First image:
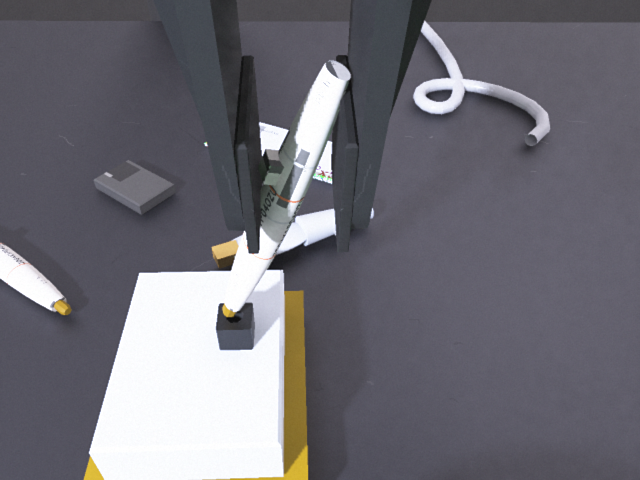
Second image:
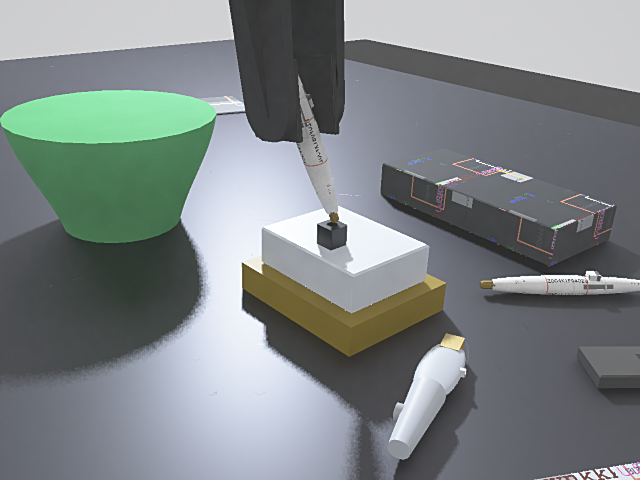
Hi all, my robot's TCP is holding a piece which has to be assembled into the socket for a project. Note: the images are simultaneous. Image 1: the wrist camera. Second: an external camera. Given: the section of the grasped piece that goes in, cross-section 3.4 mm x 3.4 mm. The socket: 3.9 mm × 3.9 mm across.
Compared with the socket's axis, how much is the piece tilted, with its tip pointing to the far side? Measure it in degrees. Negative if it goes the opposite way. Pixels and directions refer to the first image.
+8

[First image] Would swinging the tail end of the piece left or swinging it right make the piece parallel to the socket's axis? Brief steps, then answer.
Tip at (228, 312)
50 mm back along its center line: (296, 162)
If it were straight, that would be at (200, 138)
The difference has a component of 89.3 px right
At about 5.46 px/mm, that's 89.3 / 5.46 = 16.4 mm
Its tail end leans asin(16.4 / 50) = 19° that way, so its tip points left
=> left
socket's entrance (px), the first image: (234, 315)
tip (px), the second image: (335, 221)
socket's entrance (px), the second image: (332, 224)
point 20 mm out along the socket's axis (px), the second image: (334, 174)
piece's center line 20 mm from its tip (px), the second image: (320, 177)
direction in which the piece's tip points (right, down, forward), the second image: [0.28, 0.77, 0.57]
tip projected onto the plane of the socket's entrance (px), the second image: (335, 223)
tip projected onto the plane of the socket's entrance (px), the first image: (228, 315)
